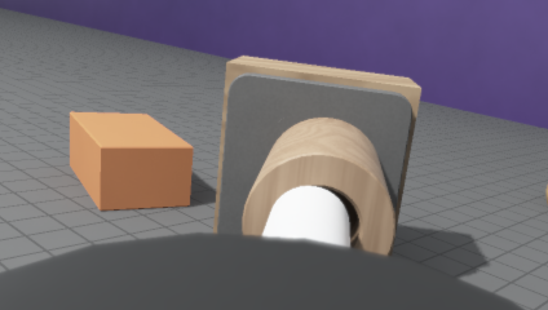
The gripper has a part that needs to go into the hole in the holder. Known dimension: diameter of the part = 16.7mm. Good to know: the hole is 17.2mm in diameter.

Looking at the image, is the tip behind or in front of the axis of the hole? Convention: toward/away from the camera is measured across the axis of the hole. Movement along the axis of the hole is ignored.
in front
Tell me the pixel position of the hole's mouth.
[318, 228]
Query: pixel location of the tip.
[309, 224]
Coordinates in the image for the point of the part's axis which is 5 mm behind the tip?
[307, 233]
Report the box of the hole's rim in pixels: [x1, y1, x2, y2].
[277, 188, 360, 266]
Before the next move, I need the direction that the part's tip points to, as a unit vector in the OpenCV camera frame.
[0.04, -0.31, 0.95]
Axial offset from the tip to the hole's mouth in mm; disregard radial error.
0.2 mm
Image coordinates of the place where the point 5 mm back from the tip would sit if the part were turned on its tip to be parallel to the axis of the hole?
[308, 233]
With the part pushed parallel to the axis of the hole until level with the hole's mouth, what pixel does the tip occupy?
[309, 224]
